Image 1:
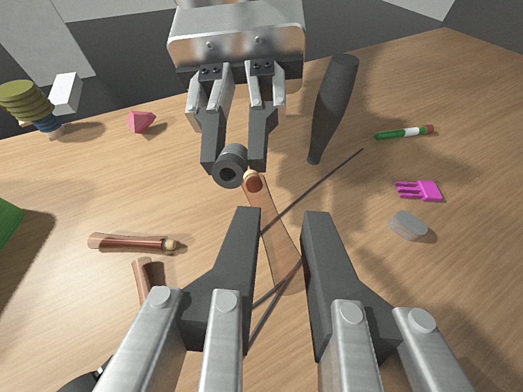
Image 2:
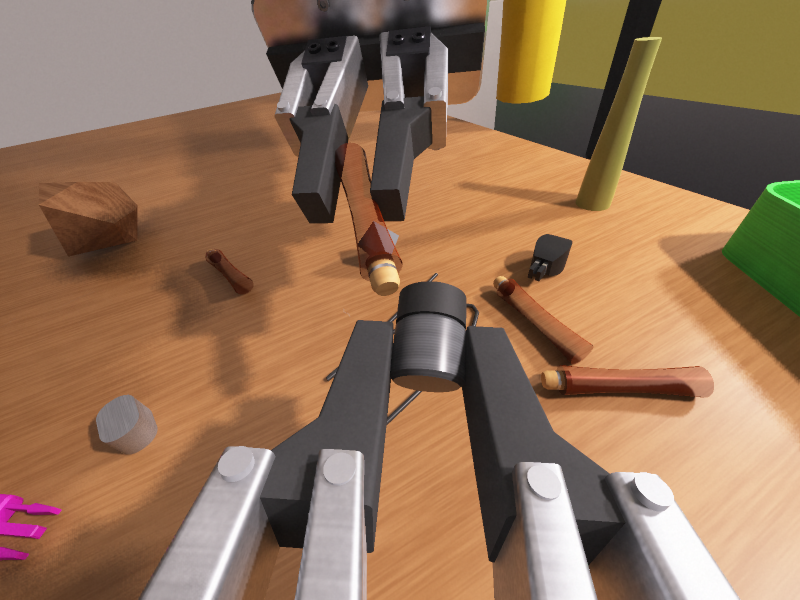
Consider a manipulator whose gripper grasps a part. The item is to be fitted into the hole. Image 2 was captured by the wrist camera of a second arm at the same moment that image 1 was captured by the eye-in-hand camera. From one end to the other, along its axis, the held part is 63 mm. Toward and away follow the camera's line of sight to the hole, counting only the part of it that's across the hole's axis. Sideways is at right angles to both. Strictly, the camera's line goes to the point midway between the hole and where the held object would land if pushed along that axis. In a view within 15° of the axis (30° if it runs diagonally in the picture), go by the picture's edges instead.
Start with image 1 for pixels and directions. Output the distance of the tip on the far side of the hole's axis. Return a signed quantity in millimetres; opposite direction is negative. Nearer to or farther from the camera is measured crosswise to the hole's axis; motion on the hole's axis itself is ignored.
-6

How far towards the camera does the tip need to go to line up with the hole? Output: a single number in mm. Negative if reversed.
-6

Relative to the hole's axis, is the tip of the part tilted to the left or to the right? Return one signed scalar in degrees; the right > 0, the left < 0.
-21

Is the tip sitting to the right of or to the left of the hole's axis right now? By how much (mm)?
Right, 11 mm

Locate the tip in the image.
(250, 174)

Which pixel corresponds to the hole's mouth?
(227, 175)

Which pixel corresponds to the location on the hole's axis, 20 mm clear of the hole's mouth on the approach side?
(218, 197)

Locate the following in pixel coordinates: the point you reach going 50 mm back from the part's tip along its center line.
(281, 250)

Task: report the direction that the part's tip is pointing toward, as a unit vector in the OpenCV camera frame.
[-0.26, -0.62, 0.74]

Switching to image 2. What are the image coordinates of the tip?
(387, 289)

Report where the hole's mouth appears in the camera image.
(432, 298)

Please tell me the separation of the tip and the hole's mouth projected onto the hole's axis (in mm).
1 mm

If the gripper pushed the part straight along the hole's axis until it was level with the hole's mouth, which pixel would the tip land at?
(386, 293)

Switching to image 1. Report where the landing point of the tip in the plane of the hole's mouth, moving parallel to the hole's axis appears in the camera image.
(250, 173)

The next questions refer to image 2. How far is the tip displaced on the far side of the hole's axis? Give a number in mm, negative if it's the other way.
0
